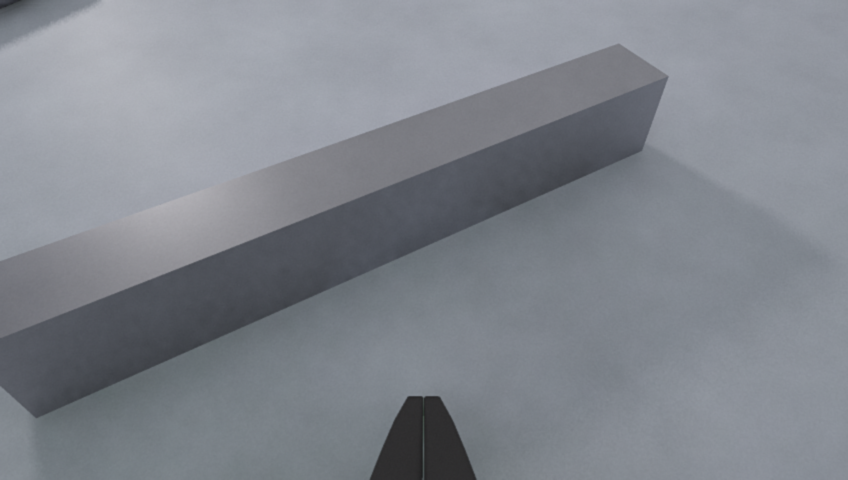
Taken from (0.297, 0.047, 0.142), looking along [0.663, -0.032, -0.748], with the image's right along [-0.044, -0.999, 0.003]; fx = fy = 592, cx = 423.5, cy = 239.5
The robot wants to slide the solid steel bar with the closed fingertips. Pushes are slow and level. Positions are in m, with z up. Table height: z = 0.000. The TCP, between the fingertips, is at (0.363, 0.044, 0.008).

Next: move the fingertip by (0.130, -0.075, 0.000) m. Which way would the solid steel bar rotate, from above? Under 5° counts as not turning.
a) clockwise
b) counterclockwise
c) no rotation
b
